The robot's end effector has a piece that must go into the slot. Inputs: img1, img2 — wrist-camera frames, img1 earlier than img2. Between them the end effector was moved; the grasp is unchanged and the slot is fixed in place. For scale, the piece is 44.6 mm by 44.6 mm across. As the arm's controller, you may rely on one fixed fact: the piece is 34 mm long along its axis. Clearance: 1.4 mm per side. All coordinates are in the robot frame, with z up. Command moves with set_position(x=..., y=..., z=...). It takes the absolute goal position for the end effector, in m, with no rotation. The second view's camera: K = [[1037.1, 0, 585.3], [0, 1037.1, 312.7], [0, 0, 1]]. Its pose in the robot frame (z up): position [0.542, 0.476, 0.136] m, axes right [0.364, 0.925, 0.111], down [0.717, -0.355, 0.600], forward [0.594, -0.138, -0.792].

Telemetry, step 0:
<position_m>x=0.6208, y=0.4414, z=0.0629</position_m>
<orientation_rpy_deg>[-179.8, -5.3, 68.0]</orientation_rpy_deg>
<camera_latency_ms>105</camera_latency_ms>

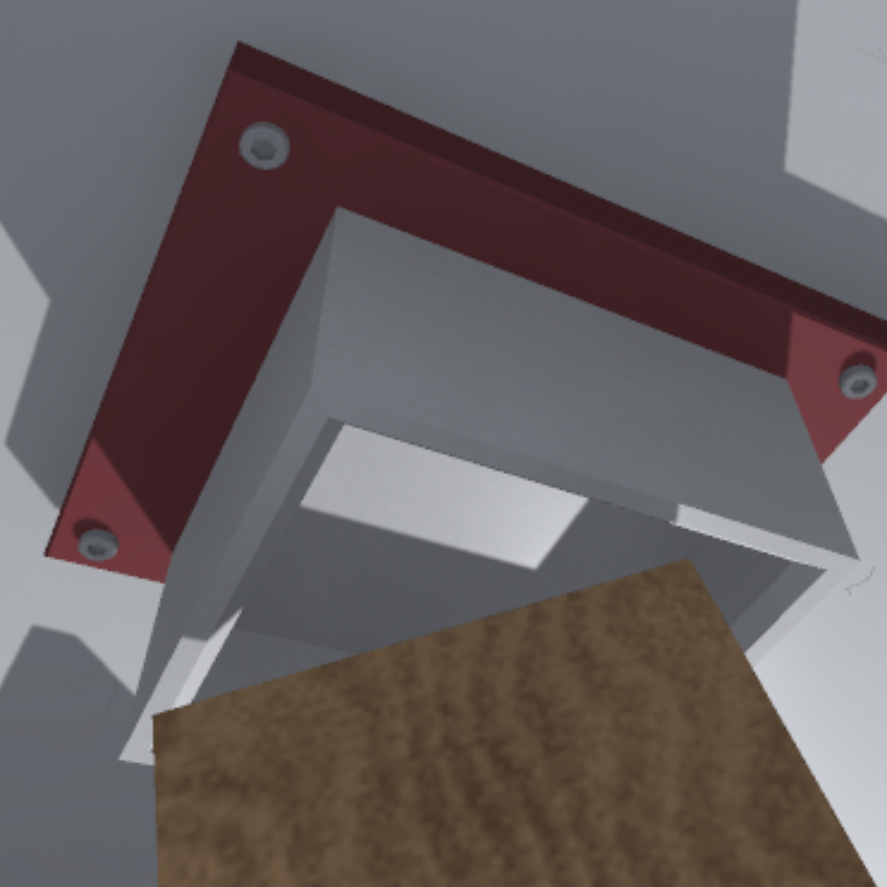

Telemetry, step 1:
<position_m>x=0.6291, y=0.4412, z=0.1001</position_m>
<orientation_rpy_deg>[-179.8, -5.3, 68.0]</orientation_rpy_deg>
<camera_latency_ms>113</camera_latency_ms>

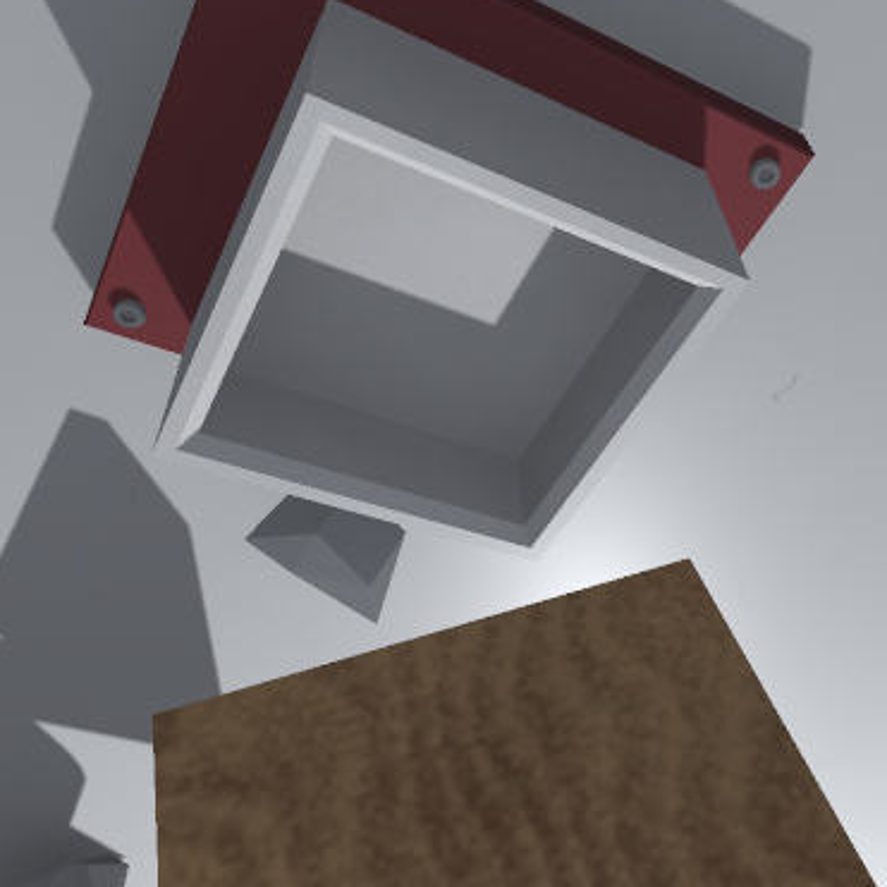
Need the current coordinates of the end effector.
x=0.6291, y=0.4412, z=0.1001
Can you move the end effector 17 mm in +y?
set_position(x=0.6291, y=0.4582, z=0.1001)
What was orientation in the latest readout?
[-179.8, -5.3, 68.0]
